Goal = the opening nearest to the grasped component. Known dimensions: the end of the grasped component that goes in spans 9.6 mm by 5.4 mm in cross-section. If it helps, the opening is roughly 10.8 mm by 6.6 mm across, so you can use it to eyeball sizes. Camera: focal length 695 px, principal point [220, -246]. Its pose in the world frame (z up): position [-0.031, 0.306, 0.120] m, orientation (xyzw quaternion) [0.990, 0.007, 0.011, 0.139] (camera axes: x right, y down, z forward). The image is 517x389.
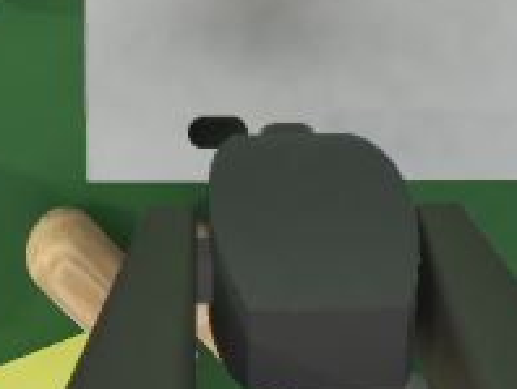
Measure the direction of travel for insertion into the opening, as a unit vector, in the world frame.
[0.00, -0.11, -0.99]
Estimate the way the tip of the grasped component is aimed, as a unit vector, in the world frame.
[-0.01, -0.16, -0.99]
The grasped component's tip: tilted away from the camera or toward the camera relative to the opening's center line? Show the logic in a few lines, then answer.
Tip at [286, 137]
30 mm back along its center line: [319, 306]
If it were straight, that would be at [315, 317]
The difference has a component of 10.5 px toward the camera
At about 7.08 px/mm, that's 10.5 / 7.08 = 1.5 mm
Its rear end leans asin(1.5 / 30) = 3° that way, so its tip points away from the camera
Final answer: Away
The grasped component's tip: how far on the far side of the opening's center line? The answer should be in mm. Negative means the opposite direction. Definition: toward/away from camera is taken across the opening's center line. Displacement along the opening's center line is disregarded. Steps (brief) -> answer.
Tip at [286, 137], opening at [217, 132]
Gap along the axis ≈ 10.2 mm
Pushed straight in, it lands at [280, 96]
Its miss has a component of 30.5 px toward the camera
Scale that way ≈ 5.05 px/mm
Offset = 30.5 / 5.05 = 6.0 mm
Final answer: -6.0
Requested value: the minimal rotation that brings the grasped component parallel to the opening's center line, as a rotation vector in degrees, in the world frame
[3, -1, 0]
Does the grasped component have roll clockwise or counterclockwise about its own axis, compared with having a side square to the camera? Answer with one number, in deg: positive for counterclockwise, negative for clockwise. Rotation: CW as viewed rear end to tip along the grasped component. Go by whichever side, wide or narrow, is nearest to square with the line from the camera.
-12
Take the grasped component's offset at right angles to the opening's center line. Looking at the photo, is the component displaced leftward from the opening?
No
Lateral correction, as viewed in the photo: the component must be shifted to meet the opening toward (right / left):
Left
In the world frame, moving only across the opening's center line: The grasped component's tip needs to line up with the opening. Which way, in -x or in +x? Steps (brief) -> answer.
Move right ≈ -11.6 mm, along [0.99, 0.10, -0.01]
Move away from the camera ≈ 6.0 mm, along [0.10, -0.99, 0.11]
x: -11.6 × 0.99 + 6.0 × 0.1 = -10.9 mm
Final answer: -x
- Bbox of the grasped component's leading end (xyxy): [259, 122, 314, 152]
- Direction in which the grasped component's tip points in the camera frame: [-0.03, -0.12, 0.99]
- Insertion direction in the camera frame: [-0.02, -0.17, 0.98]
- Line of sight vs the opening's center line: 38°
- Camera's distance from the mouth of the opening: 14.1 cm
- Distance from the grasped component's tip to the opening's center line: 13.1 mm
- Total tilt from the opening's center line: 3°
